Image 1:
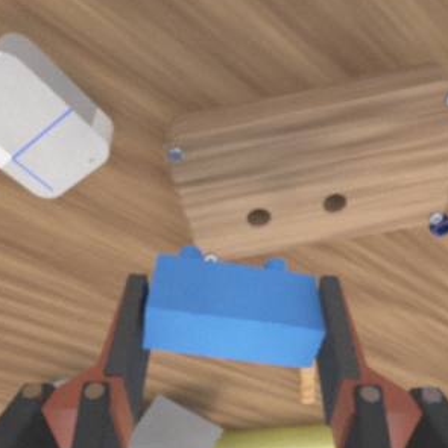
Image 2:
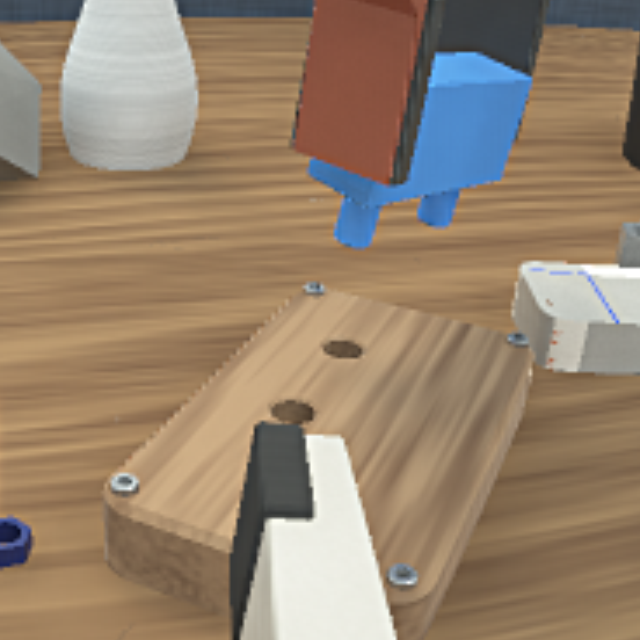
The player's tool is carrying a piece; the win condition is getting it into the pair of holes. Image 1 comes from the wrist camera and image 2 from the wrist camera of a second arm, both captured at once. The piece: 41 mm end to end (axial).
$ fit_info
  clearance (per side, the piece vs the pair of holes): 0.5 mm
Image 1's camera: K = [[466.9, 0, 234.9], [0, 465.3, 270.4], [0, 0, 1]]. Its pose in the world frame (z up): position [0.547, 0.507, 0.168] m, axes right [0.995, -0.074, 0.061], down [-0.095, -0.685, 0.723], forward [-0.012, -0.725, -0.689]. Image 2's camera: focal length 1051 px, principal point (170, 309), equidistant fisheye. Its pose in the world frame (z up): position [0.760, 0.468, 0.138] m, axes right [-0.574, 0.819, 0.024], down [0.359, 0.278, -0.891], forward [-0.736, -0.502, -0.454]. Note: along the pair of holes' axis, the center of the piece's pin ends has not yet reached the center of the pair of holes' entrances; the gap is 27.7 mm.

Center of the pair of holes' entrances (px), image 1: (296, 211)
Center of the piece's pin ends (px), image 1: (233, 260)
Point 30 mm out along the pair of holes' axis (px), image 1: (308, 262)
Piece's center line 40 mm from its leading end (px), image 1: (233, 337)
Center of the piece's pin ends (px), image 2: (394, 230)
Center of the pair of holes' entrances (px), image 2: (319, 376)
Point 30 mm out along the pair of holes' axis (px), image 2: (332, 256)
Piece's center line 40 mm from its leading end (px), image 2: (441, 71)
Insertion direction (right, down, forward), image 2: [-0.02, 0.89, 0.45]
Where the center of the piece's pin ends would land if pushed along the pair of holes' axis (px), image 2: (381, 333)
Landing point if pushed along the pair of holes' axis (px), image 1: (229, 213)
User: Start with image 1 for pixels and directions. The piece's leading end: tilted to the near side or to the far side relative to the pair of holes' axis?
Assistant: Far side
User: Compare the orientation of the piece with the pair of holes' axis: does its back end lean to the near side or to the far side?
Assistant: Near side
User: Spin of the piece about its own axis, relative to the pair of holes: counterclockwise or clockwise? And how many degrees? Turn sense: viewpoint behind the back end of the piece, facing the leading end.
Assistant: Clockwise, 22°
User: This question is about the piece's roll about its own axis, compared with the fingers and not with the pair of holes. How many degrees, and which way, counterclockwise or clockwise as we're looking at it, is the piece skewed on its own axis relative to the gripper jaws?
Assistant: 10 degrees clockwise
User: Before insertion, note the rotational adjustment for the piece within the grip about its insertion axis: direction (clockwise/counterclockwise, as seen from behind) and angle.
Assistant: Counterclockwise, 10°
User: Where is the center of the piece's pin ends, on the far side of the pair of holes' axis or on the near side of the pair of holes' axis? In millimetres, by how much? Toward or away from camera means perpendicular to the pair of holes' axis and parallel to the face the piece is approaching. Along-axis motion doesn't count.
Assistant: Near side, 5.1 mm
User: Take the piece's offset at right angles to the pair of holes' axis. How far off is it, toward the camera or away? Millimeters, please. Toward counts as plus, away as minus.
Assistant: +5.1 mm
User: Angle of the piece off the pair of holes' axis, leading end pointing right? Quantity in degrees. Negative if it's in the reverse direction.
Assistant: 2
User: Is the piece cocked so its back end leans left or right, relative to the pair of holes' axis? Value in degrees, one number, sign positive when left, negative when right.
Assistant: 2
